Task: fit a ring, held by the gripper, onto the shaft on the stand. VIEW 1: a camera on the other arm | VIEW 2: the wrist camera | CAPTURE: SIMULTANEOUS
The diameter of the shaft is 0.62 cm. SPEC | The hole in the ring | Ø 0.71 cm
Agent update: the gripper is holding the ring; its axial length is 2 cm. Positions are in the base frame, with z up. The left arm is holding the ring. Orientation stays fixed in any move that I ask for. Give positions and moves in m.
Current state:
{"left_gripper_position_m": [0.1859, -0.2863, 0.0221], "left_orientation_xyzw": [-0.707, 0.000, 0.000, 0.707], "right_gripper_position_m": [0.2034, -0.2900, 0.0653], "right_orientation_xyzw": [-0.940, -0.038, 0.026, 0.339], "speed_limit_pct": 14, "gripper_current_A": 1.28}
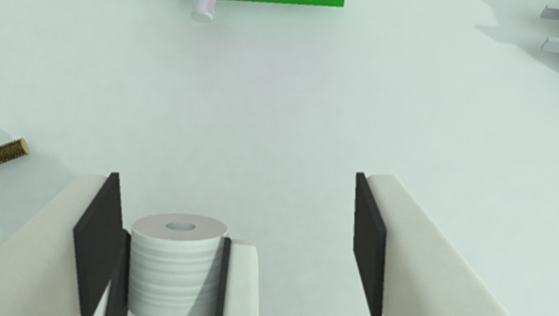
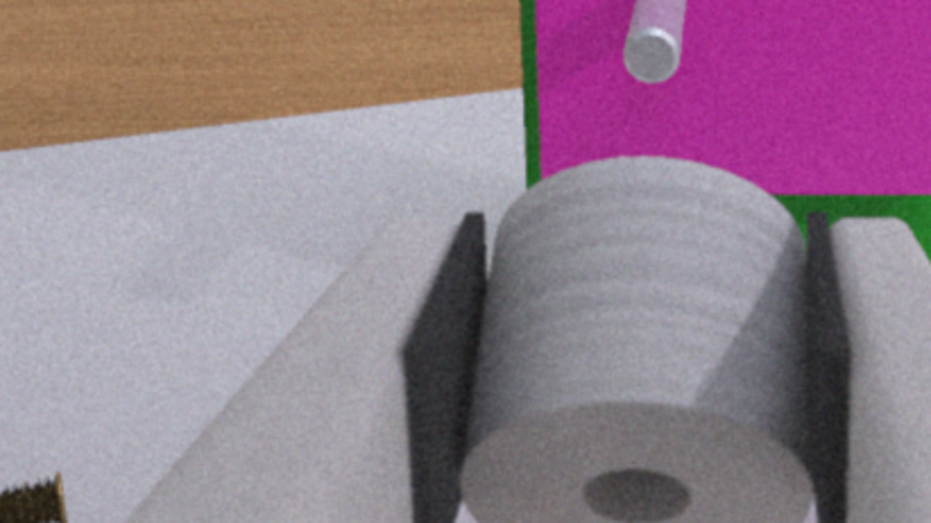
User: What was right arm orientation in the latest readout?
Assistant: [-0.940, -0.038, 0.026, 0.339]
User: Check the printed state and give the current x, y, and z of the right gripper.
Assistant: [0.2034, -0.2900, 0.0653]
